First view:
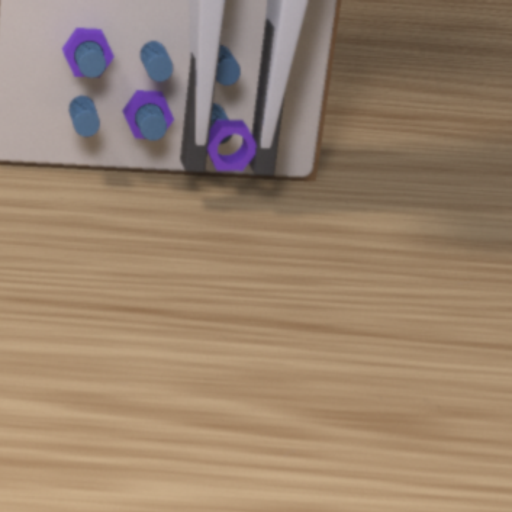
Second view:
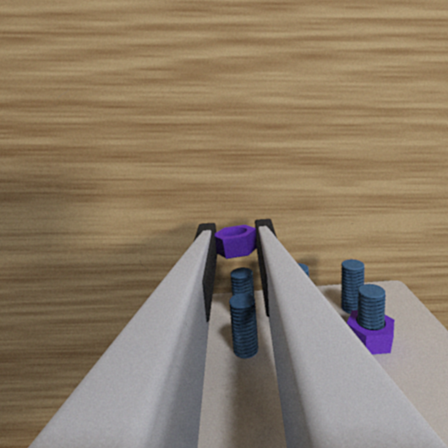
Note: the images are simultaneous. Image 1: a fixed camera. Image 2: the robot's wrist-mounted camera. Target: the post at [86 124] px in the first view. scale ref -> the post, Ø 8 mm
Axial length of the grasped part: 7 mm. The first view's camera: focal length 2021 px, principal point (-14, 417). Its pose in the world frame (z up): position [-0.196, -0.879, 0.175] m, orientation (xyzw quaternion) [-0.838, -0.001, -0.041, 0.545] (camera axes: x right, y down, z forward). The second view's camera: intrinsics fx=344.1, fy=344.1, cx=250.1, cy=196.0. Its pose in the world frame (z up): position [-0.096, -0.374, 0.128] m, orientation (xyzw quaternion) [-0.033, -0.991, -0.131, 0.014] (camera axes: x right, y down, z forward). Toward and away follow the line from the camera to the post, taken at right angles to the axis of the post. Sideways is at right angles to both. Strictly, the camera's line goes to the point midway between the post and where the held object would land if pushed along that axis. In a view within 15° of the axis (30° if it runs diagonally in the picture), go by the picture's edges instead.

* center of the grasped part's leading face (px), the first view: (227, 140)
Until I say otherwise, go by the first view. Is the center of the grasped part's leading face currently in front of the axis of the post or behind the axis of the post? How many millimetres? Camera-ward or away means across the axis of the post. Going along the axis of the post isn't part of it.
behind, 19.0 mm
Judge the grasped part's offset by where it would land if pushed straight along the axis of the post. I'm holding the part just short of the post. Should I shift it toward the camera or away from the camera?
I should shift it toward the camera.
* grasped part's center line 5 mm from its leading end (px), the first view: (231, 146)
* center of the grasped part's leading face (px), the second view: (237, 250)
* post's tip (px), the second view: (352, 263)
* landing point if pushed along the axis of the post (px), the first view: (223, 133)
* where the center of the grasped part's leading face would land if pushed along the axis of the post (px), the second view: (239, 271)
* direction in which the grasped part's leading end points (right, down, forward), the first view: [-0.12, -0.46, 0.88]
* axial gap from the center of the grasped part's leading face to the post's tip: 7.9 mm
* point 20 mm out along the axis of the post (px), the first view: (93, 144)
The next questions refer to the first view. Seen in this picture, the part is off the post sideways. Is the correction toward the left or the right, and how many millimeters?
Toward the left, 34.6 mm
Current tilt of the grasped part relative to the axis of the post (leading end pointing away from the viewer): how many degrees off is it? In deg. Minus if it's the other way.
-5
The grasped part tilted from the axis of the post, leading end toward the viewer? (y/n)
yes
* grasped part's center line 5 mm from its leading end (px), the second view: (235, 236)
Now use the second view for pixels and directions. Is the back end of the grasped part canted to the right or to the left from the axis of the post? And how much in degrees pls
left, 5 deg
